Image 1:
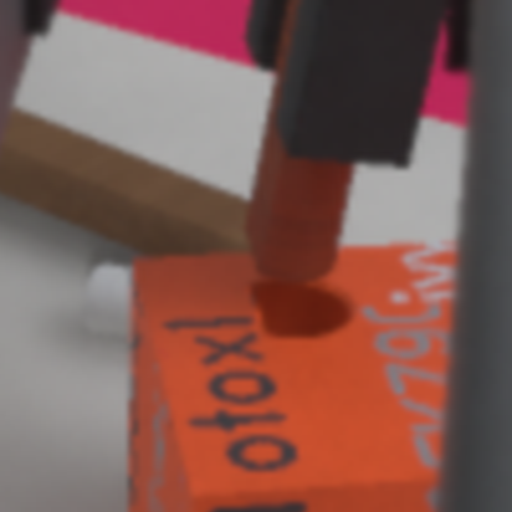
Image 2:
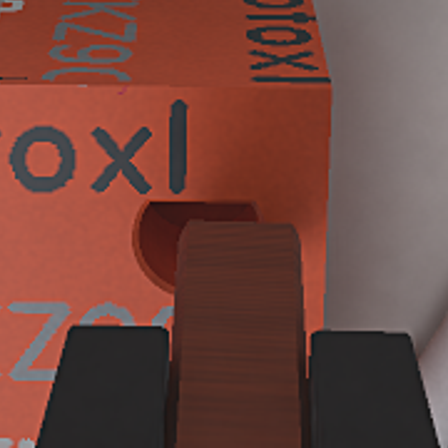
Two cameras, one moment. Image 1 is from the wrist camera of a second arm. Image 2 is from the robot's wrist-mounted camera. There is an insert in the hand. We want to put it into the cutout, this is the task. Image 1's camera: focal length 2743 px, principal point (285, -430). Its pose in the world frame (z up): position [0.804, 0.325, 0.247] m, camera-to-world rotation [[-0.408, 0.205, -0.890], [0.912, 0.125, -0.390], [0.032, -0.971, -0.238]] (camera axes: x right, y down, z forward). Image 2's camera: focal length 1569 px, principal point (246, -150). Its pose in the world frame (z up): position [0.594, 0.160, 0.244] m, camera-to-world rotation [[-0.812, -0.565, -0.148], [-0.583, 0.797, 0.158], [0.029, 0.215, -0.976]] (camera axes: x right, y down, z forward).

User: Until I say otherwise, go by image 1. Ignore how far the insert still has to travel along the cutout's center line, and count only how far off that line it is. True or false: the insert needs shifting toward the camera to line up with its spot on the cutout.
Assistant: True

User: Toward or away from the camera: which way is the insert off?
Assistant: Away from the camera

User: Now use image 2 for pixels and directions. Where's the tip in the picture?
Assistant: (239, 251)

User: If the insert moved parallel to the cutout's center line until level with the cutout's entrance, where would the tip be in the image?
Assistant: (238, 231)

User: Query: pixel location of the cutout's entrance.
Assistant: (199, 238)

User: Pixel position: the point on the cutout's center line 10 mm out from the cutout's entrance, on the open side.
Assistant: (199, 286)

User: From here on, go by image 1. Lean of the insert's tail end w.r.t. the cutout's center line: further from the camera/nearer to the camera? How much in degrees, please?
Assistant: 0°

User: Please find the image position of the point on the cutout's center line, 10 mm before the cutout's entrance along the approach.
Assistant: (296, 223)

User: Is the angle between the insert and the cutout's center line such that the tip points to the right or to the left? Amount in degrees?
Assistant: 9° left

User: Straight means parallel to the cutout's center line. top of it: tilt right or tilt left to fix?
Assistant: left

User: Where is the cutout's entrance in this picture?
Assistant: (293, 306)

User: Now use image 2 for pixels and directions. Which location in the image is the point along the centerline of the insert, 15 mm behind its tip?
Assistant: (238, 351)

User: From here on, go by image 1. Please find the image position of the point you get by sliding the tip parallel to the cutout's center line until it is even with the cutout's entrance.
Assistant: (280, 289)

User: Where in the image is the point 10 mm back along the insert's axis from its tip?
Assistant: (298, 171)

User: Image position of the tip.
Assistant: (281, 253)

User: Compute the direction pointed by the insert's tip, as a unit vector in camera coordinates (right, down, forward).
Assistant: [-0.18, 0.96, 0.23]

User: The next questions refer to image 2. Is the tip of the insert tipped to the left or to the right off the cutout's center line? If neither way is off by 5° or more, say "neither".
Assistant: neither
